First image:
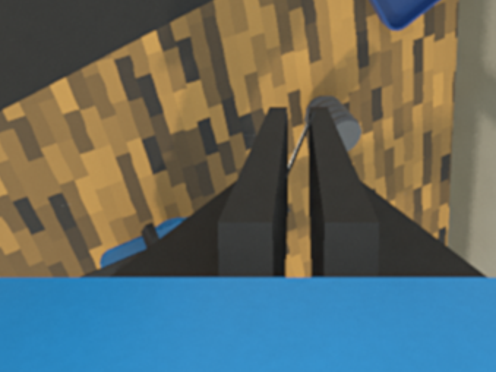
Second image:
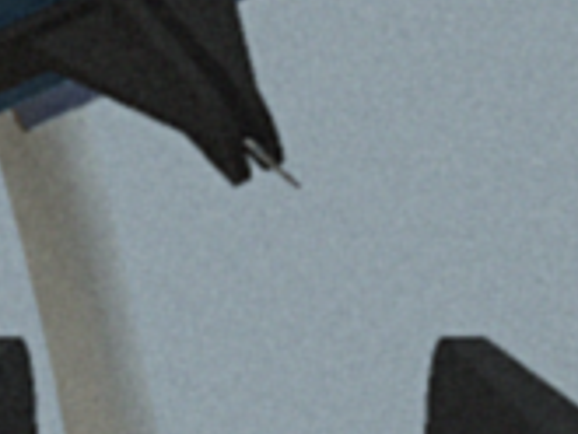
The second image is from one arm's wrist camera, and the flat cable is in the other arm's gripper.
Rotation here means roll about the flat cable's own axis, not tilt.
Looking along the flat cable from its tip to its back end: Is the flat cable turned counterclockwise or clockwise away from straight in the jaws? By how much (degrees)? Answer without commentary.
Counterclockwise, 23.3 degrees
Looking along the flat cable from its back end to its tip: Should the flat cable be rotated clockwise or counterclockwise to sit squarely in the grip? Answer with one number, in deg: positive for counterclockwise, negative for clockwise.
23.3
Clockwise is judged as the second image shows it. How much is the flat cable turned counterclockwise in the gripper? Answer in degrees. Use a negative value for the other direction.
23.3
